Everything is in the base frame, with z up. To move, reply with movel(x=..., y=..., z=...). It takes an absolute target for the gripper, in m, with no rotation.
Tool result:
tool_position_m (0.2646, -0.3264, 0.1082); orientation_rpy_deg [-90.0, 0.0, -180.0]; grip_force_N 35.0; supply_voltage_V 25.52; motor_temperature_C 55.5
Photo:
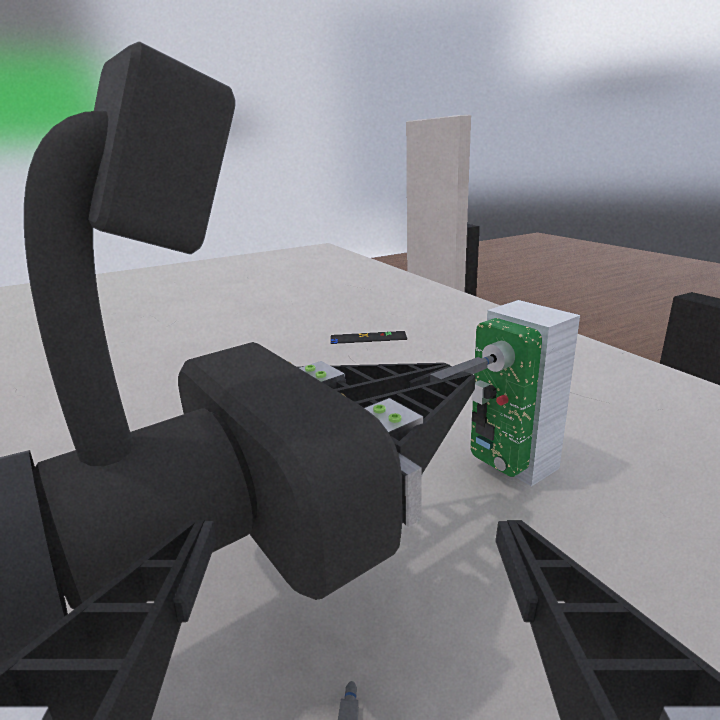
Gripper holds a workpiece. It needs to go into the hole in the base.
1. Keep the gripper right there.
movel(x=0.2646, y=-0.3264, z=0.1082)
